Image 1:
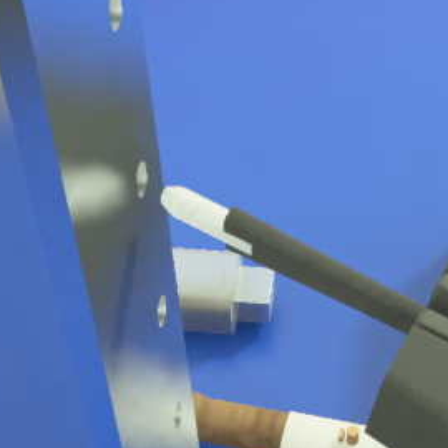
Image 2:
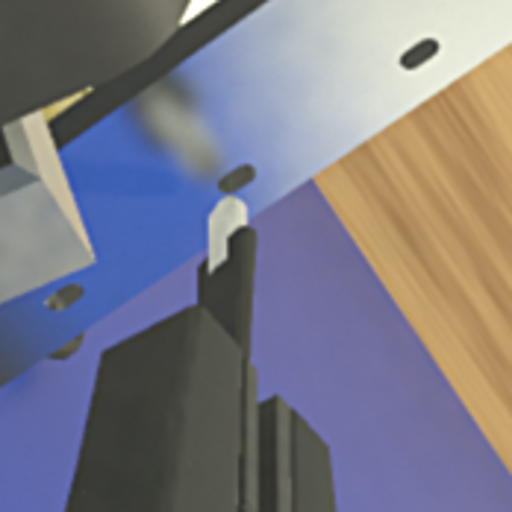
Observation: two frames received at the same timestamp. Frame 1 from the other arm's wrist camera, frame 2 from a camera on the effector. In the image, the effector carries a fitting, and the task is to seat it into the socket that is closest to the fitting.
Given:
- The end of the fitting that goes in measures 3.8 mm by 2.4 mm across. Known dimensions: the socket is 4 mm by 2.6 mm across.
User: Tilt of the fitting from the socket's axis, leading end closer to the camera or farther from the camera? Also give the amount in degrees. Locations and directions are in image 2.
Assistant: Farther, 11°

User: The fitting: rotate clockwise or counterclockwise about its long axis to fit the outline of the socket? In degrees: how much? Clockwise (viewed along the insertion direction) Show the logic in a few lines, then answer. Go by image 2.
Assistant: Across its leading end, its midline runs from [221, 200] to [234, 208]
Matched to the socket, that would run from [223, 199] to [232, 210]
So it's rolled about 17° counterclockwise
Answer: Clockwise, 17°

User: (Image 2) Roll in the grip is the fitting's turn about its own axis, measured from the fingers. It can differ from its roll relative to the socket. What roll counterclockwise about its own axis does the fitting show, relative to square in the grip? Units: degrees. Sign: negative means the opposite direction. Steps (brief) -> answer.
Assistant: Across its leading end, its midline runs from [221, 200] to [234, 208]
Square in the fingers, that would run from [223, 199] to [232, 210]
So it's rolled about 17° counterclockwise
Answer: 17

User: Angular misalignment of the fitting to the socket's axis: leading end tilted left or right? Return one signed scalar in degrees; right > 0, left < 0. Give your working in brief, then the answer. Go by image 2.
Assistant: Leading end at [227, 204]
10 mm back along its center line: [226, 272]
If it were straight, that would be at [257, 279]
The difference has a component of 26.0 px left
At about 11.25 px/mm, that's 26.0 / 11.25 = 2.3 mm
Its rear end leans asin(2.3 / 10) = 13° that way, so its leading end points right
Answer: 13

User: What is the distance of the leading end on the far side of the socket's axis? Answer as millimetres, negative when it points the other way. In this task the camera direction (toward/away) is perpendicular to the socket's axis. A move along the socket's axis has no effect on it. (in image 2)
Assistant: 0.4

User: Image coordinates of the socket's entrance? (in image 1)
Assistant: [141, 178]

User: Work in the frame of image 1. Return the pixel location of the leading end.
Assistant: [165, 195]

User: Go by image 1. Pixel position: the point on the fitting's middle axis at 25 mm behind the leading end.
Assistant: [399, 312]

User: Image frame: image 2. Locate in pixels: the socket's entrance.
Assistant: [237, 179]

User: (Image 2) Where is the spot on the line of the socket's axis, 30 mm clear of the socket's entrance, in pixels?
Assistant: [333, 416]

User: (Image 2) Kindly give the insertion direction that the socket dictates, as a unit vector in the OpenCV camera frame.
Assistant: [-0.26, -0.72, 0.64]

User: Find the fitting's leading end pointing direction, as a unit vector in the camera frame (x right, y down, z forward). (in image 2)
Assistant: [0.02, -0.66, 0.75]

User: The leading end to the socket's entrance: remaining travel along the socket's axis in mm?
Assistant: 2.2 mm

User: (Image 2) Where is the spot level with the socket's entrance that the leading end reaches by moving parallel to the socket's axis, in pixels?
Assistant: [221, 188]

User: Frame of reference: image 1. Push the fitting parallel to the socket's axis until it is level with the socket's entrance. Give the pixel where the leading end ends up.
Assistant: [143, 191]
